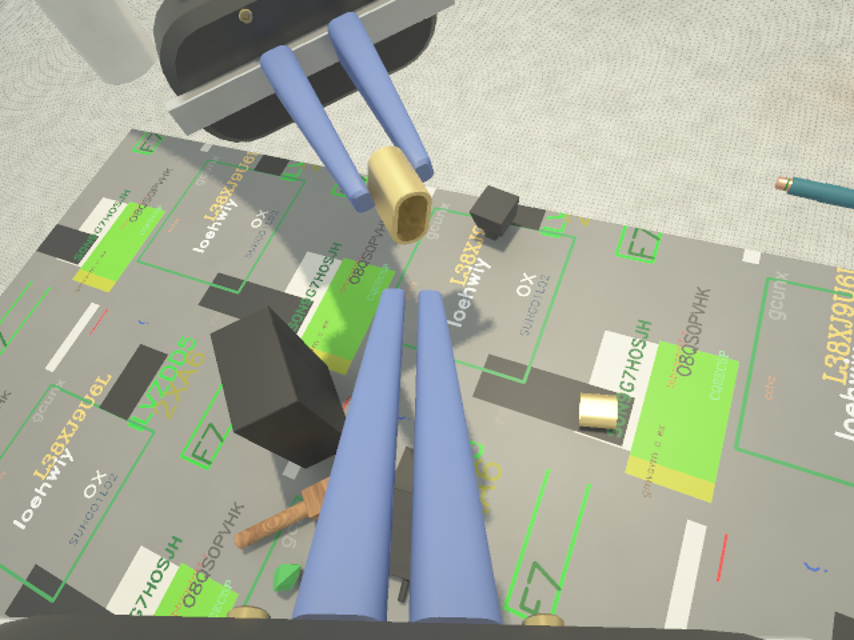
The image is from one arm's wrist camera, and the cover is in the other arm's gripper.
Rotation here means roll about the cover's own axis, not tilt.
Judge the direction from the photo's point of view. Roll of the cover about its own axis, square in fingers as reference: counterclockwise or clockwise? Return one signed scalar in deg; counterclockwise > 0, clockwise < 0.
-18.9
